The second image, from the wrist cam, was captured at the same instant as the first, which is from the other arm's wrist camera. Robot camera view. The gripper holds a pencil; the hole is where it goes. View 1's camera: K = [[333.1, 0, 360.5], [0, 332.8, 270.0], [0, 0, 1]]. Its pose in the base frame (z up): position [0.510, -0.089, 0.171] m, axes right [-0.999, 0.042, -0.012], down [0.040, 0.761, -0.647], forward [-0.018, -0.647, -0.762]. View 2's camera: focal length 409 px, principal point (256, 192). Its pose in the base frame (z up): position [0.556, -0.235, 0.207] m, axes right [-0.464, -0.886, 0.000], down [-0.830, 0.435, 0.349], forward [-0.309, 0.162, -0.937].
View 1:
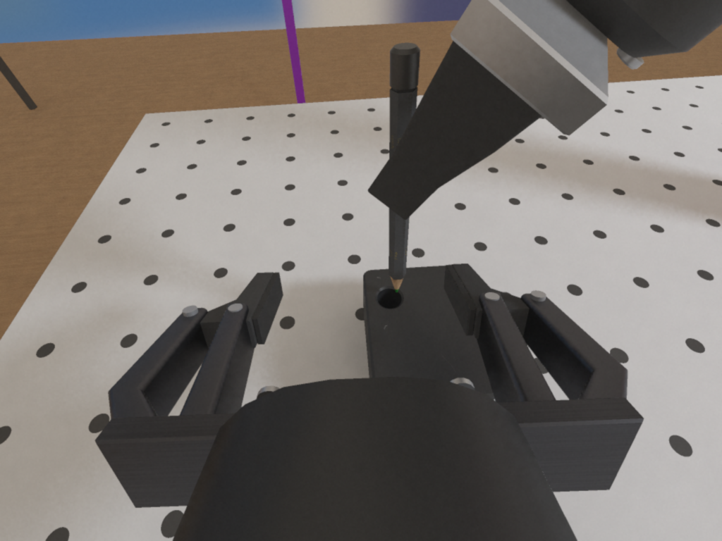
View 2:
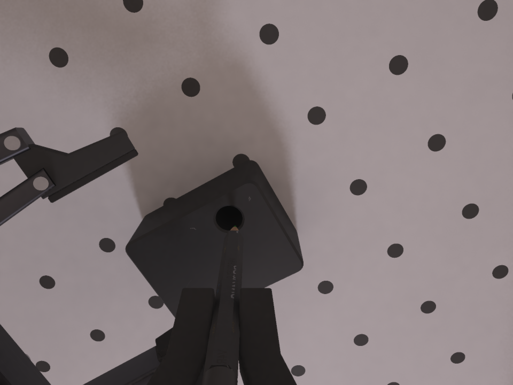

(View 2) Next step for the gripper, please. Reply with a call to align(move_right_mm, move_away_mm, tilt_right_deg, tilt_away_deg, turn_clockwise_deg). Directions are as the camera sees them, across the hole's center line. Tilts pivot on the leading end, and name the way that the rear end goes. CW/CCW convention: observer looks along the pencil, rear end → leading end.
align(-3.2, -2.1, 0, 3, 0)
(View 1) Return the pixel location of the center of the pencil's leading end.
(396, 291)
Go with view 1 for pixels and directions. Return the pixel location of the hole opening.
(389, 297)
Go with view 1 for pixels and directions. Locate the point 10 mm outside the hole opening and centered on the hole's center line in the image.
(390, 285)
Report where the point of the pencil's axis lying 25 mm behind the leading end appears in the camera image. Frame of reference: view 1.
(397, 256)
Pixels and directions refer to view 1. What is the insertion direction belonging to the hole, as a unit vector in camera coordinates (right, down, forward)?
[0.01, 0.65, 0.76]
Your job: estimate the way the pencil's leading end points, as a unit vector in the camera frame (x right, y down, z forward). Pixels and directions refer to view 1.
[0.06, 0.67, 0.74]
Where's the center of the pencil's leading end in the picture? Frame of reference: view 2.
(235, 226)
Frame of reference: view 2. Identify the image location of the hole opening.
(228, 219)
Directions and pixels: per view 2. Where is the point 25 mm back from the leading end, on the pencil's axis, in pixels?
(232, 249)
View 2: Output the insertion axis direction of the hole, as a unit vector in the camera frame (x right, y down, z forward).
[0.00, -0.35, 0.94]
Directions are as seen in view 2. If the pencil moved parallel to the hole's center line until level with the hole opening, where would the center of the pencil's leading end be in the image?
(235, 224)
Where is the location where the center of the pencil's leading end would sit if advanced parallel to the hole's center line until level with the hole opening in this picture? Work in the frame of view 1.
(396, 294)
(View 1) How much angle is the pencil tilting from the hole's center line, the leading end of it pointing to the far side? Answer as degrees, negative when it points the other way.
-2
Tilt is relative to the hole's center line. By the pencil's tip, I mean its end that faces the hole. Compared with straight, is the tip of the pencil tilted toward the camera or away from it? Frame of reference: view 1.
The tip is tilted 2° toward the camera.
